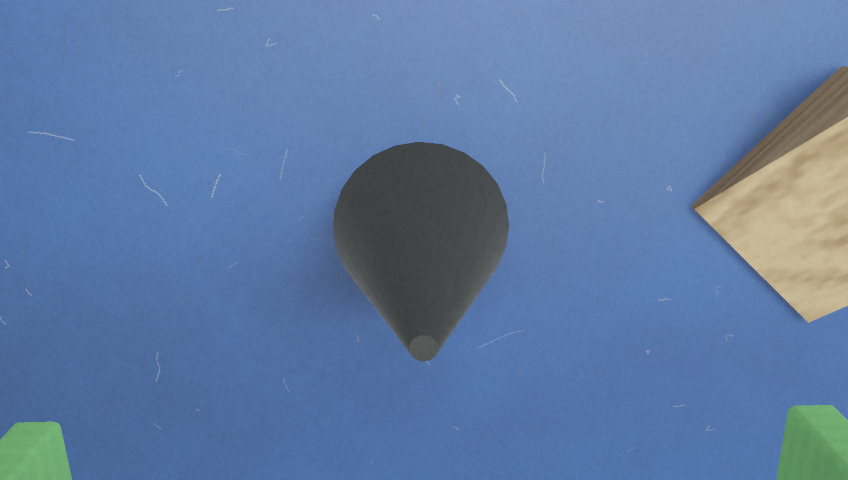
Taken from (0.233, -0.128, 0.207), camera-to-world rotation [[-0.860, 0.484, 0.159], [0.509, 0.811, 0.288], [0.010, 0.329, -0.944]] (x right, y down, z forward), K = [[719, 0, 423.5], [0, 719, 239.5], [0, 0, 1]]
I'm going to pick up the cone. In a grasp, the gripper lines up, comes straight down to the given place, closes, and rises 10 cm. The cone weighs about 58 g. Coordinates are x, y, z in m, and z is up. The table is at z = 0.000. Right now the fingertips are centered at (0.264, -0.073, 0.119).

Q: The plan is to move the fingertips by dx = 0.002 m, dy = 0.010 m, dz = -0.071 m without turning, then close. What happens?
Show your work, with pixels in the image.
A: Open fingertips: (223, 311) and (649, 302)
Their height above the table: 0.048 m
Way in: clear.
The fingers overlap it by 0.029 m from their tips.
Width at the pads: 0.023 m
Once gripped, the pads press on it about 15° from head-on.
Weight: about 58 g
Center of mass: (421, 253), 0.004 m horizontally from the middle of where it's gripped
The pads can hold that.
Answer: It's held firmly, and lifts cleanly.
